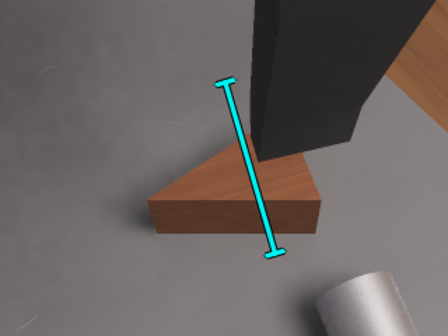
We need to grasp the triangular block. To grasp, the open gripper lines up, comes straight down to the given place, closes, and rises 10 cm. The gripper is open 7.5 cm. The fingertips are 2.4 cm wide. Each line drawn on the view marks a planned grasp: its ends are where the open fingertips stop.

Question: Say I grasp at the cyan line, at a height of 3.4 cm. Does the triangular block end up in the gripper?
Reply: No.
